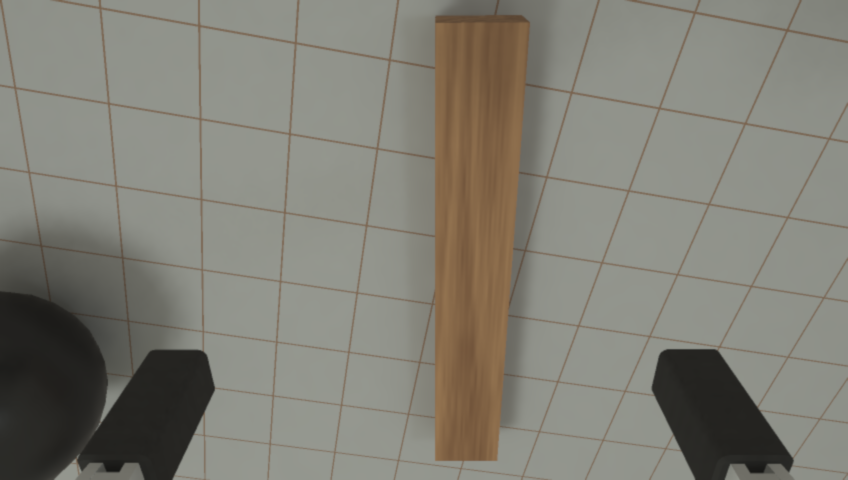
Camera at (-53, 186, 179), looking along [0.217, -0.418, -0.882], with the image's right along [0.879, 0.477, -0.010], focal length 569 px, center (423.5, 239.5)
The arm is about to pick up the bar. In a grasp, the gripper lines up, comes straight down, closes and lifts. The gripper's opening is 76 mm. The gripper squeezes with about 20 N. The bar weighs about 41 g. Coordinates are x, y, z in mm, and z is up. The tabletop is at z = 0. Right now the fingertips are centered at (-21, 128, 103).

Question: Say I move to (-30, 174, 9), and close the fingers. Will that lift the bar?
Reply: Yes.

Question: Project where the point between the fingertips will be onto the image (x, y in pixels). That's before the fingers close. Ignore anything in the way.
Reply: (482, 21)
